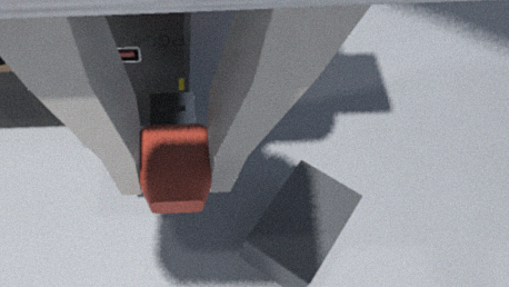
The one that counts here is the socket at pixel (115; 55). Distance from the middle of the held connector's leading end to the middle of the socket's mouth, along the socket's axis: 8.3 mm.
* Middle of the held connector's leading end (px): (171, 97)
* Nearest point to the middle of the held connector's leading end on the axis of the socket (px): (114, 79)
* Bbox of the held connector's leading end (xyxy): [149, 91, 193, 102]
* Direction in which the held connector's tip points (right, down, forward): [-0.03, -0.86, 0.50]
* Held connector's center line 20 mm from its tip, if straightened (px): (173, 160)
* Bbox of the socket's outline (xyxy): [90, 47, 139, 62]
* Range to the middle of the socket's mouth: 12.6 cm
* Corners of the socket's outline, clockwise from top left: (90, 49), (138, 47), (139, 60), (94, 62)

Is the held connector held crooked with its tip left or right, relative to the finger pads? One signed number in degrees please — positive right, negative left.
-1
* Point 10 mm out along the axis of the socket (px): (114, 84)

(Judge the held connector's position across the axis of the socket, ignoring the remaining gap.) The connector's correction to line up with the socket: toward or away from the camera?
Toward

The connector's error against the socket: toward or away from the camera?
Away
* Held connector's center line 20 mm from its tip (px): (174, 160)
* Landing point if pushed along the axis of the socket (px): (170, 73)
